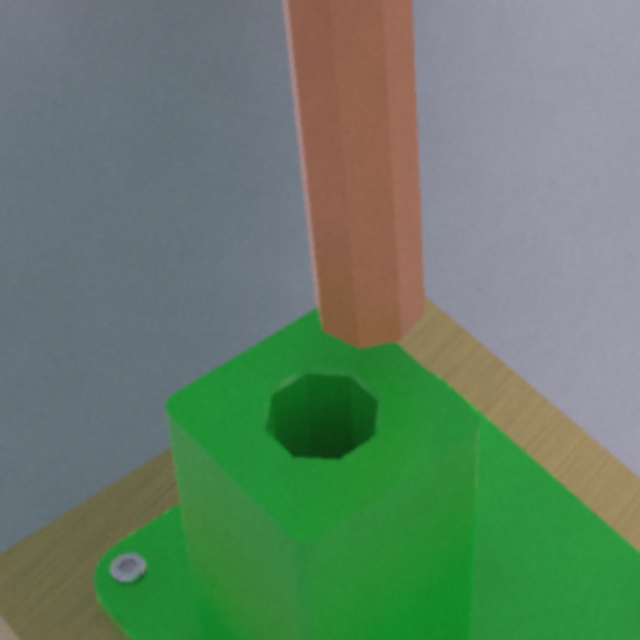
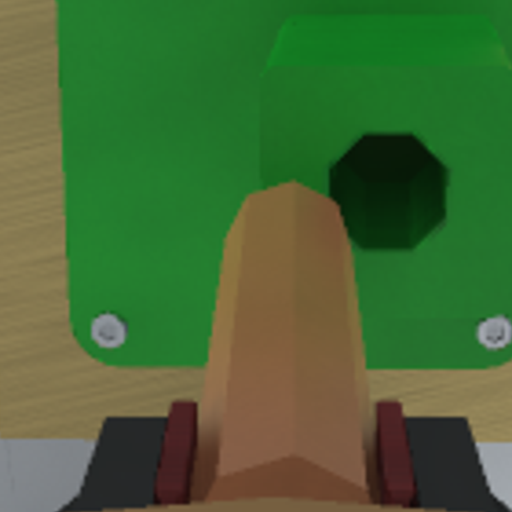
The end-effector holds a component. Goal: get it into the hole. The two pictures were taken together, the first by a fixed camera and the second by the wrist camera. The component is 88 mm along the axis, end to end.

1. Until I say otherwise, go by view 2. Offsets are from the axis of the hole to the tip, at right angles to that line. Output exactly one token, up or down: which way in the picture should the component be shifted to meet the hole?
up

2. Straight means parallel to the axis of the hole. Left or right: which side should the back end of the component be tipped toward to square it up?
Left
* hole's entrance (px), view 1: [322, 412]
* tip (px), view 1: [369, 305]
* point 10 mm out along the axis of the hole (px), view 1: [318, 355]
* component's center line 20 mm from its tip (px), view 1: [360, 182]
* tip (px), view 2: [288, 242]
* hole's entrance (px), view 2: [387, 193]
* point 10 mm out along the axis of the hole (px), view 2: [388, 212]
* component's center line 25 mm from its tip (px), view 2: [287, 302]
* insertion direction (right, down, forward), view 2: [0.04, -0.31, 0.95]
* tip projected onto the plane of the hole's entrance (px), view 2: [291, 226]
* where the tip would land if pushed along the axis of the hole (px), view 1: [371, 352]

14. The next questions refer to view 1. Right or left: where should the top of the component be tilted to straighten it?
right

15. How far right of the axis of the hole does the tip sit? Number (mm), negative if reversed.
+6

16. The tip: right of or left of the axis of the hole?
right
